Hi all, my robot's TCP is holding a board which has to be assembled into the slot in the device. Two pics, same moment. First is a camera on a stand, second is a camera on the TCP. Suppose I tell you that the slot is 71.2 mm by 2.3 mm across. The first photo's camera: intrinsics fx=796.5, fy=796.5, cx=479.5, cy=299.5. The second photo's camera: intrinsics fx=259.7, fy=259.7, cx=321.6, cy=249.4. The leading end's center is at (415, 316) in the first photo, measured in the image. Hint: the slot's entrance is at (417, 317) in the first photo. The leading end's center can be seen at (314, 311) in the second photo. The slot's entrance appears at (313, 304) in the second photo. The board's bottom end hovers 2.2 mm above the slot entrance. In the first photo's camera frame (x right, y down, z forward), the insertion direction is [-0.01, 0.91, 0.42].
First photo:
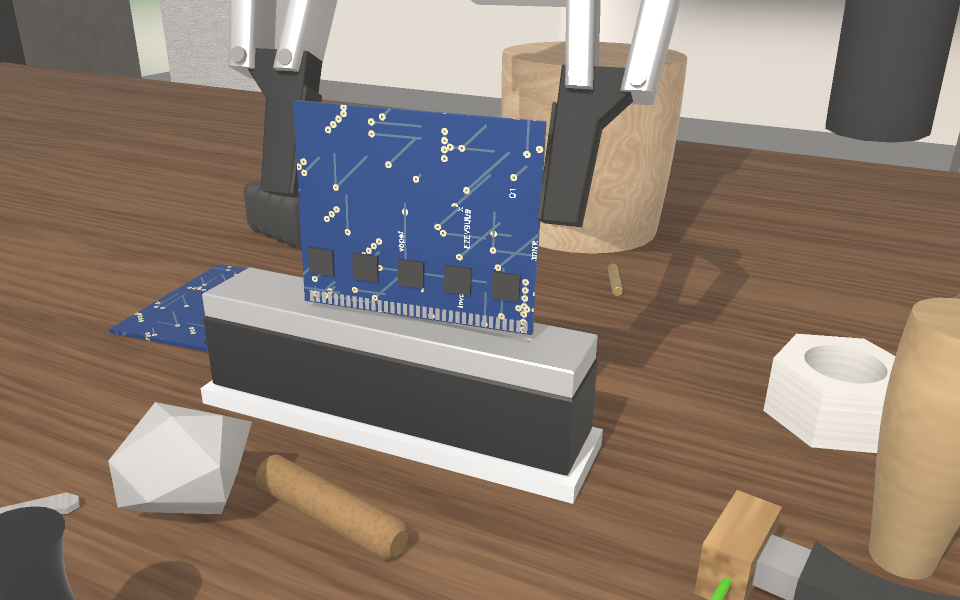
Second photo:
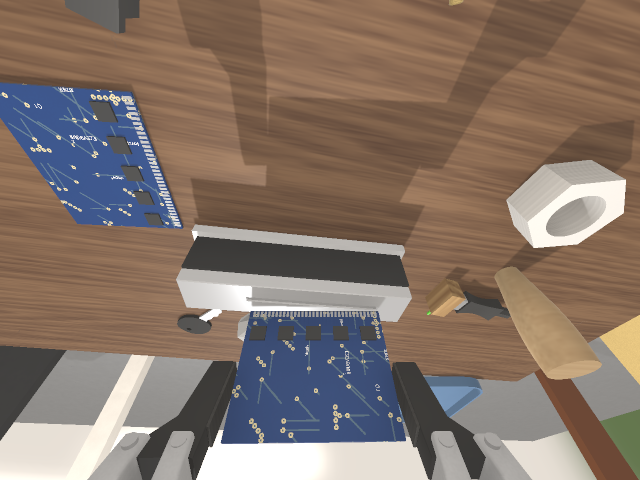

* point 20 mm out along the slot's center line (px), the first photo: (416, 254)
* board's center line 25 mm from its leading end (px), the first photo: (415, 235)
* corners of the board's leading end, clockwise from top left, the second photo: (253, 310), (375, 311), (375, 312), (253, 312)
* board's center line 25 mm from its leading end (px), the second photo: (314, 355)
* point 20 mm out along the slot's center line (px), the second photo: (312, 338)
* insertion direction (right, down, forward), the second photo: [-0.01, -0.69, 0.73]
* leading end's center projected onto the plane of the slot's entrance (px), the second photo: (315, 308)
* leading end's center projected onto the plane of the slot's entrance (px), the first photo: (415, 323)

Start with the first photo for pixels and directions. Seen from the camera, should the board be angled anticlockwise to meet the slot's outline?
No

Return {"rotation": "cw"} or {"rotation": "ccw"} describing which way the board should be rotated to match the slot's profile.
{"rotation": "cw"}

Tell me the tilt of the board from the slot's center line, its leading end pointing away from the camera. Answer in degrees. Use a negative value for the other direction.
-2

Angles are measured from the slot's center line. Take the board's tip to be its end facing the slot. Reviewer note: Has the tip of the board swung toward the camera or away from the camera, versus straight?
The tip has swung 2° toward the camera.

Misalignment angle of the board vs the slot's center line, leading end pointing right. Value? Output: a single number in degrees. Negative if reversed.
-1

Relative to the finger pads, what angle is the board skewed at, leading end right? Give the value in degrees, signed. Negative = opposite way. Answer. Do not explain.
-1

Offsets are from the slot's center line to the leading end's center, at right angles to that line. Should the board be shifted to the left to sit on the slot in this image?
No

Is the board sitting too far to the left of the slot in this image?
Yes

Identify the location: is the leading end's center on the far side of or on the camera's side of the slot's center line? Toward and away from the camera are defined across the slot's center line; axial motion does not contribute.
camera's side

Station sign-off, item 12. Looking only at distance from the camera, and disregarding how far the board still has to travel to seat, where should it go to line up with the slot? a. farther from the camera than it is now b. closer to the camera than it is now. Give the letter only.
a

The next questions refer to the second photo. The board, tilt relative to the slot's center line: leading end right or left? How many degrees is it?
0°

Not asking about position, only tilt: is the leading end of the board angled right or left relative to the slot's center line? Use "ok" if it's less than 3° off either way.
ok
